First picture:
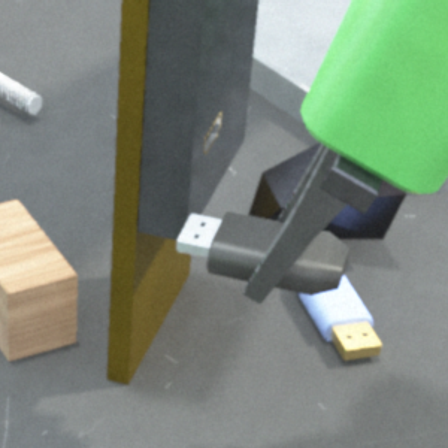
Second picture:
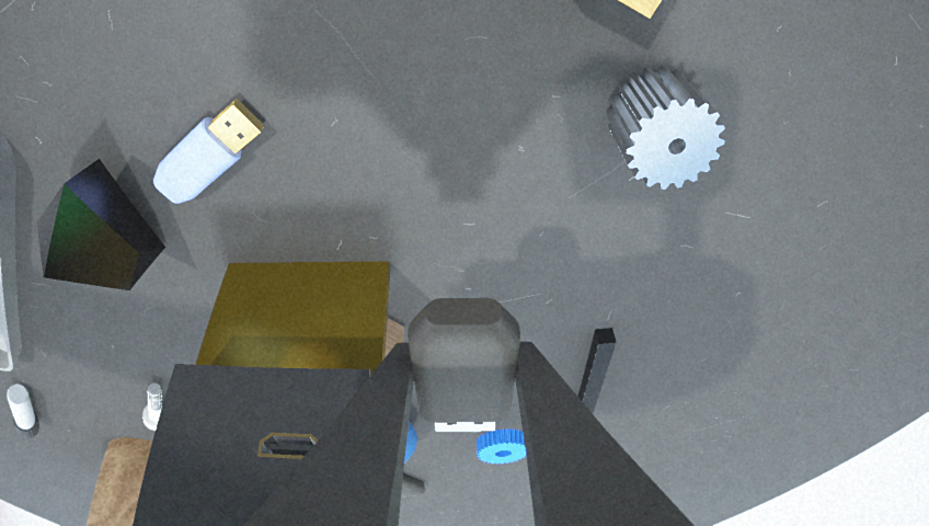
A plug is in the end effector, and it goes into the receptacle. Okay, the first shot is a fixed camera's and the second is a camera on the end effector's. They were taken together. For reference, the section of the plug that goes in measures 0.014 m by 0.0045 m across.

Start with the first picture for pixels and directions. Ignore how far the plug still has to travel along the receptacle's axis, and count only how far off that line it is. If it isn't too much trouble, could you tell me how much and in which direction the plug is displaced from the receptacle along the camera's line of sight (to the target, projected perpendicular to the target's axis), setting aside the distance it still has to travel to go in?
35 mm toward the camera
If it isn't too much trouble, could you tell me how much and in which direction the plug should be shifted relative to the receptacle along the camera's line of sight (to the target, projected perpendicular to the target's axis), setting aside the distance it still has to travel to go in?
35 mm away from the camera
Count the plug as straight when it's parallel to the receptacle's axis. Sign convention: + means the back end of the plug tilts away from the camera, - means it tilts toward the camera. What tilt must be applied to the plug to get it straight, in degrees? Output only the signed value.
-2
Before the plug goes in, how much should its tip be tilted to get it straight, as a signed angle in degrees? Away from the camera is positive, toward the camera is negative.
+2°
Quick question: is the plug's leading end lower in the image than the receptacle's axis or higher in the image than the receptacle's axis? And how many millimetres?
lower, 27 mm
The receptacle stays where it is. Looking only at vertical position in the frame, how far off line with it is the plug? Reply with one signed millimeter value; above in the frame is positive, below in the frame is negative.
-27 mm
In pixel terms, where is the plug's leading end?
[183, 234]
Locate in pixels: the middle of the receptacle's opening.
[212, 134]
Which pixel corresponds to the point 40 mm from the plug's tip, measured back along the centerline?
[335, 267]
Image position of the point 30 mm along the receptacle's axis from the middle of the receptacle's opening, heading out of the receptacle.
[317, 156]
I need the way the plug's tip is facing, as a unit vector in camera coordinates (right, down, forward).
[-0.95, -0.23, 0.22]
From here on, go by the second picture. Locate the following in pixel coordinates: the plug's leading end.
[465, 423]
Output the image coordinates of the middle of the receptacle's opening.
[289, 445]
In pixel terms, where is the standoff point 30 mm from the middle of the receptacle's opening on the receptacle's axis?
[255, 383]
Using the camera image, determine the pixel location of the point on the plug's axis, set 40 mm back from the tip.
[463, 318]
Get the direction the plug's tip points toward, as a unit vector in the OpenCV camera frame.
[0.00, 0.71, 0.70]
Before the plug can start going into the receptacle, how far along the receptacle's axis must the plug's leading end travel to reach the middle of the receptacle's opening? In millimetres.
6 mm
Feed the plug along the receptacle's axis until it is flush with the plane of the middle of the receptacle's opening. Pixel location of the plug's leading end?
[464, 434]
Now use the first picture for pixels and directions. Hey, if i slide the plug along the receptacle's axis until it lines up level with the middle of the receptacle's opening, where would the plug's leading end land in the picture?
[161, 229]
